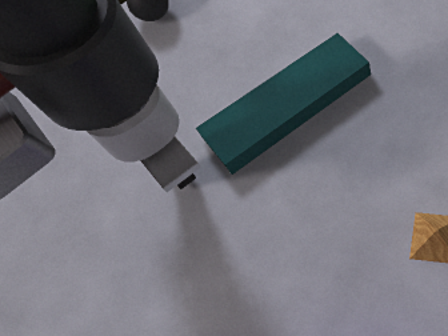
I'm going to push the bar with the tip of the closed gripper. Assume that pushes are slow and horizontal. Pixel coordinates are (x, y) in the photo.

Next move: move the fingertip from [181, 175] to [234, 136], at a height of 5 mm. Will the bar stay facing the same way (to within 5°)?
Yes
